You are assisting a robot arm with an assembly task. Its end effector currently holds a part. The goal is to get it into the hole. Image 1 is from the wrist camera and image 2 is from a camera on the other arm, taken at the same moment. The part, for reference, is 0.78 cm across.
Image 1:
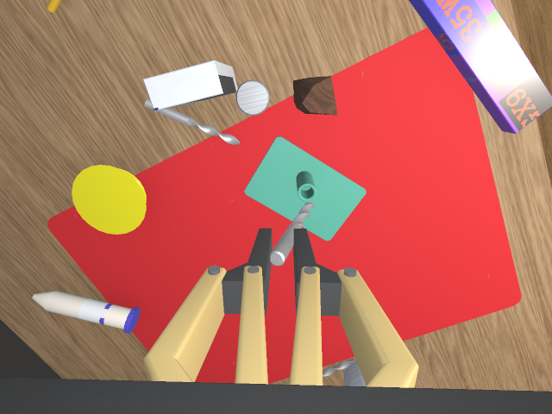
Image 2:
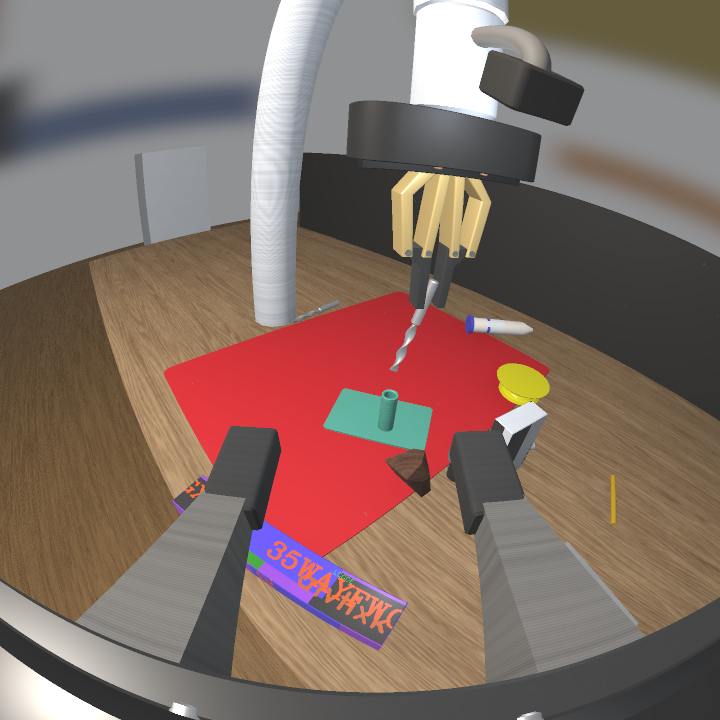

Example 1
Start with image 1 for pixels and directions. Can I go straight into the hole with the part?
Not yet. Tilt the part's rear end 14 deg to the right and 6 deg further from the camera, pivoting on its leading end. Then slide it straight in.
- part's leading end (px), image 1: (310, 204)
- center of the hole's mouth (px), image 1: (307, 193)
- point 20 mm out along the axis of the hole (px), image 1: (308, 201)
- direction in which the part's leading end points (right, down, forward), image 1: [0.29, -0.30, 0.91]
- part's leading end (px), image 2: (393, 369)
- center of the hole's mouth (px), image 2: (390, 394)
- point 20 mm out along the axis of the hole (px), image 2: (392, 376)
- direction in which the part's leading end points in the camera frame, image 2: [-0.31, 0.80, 0.51]
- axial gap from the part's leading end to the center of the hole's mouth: 27.5 mm
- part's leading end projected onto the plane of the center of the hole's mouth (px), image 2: (389, 394)
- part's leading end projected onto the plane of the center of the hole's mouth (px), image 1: (307, 192)
